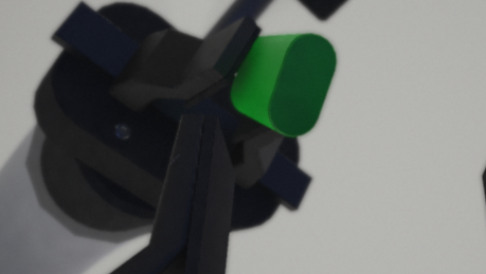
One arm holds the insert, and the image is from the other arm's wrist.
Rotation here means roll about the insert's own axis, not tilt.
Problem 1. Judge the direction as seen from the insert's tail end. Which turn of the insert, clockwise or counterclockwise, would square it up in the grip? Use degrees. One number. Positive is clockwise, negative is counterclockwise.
-19

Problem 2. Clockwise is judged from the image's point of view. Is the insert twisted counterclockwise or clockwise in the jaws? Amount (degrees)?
Counterclockwise, 19°

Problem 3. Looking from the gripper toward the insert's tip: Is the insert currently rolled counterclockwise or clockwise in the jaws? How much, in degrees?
Clockwise, 19°

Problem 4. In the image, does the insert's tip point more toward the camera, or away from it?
Toward

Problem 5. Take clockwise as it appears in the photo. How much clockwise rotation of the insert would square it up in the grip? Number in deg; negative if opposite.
19
